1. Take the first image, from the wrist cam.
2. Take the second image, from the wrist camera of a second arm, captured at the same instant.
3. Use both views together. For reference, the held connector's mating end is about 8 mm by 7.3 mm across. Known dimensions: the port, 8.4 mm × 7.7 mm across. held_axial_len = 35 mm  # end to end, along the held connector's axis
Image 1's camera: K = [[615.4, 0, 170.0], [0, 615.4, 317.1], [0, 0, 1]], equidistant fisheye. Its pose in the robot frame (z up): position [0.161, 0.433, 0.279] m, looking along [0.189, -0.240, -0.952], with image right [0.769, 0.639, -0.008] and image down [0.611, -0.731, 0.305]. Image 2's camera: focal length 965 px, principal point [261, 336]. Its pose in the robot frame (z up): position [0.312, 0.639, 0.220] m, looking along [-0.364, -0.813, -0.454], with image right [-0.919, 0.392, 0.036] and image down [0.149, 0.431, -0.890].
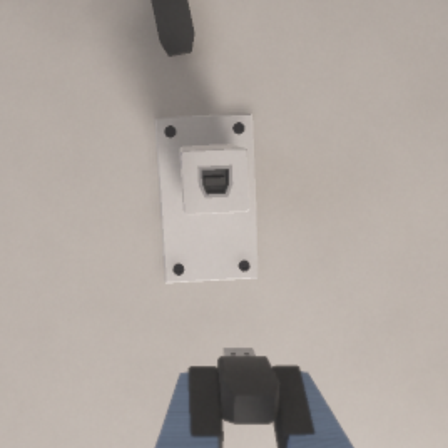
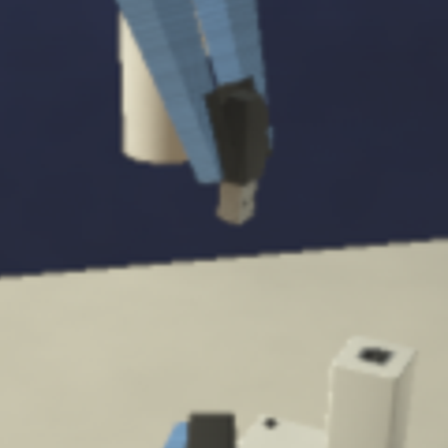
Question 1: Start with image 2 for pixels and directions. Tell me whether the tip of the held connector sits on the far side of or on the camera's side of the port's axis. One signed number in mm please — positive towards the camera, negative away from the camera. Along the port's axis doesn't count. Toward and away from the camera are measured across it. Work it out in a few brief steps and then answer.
Tip at [234, 217], port at [375, 355]
Gap along the axis ≈ 34.8 mm
Pushed straight in, it lands at [231, 325]
Its miss has a component of 21.0 px away from the camera
Scale that way ≈ 1.54 px/mm
Offset = 21.0 / 1.54 = 13.6 mm
=> -13.6

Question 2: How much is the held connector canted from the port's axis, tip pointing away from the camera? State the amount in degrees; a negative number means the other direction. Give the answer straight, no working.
+2

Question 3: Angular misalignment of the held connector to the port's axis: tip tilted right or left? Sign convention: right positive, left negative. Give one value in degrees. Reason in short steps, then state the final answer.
Tip at [234, 217]
30 mm back along its center line: [243, 114]
If it were straight, that would be at [237, 113]
The difference has a component of 7.1 px right
At about 3.66 px/mm, that's 7.1 / 3.66 = 1.9 mm
Its rear end leans asin(1.9 / 30) = 4° that way, so its tip points left
=> -4

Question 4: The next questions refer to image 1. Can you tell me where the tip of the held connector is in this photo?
[237, 360]

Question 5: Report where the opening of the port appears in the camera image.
[215, 181]

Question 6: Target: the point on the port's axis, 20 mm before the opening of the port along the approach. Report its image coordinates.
[220, 188]

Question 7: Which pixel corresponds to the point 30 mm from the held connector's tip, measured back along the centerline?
[250, 400]

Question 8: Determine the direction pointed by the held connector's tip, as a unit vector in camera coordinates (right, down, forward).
[0.00, -0.23, 0.97]

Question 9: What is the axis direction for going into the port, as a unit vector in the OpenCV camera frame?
[0.01, -0.31, 0.95]

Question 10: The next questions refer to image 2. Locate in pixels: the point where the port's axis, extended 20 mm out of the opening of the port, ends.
[381, 292]

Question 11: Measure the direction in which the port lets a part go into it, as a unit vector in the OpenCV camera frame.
[-0.04, 0.89, 0.45]

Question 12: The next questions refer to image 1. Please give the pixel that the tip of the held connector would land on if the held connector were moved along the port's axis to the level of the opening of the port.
[227, 320]

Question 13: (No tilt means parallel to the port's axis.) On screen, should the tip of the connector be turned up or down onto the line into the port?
up

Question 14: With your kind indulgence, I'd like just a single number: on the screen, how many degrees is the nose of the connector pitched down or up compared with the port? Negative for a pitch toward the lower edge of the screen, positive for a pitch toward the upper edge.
-4°
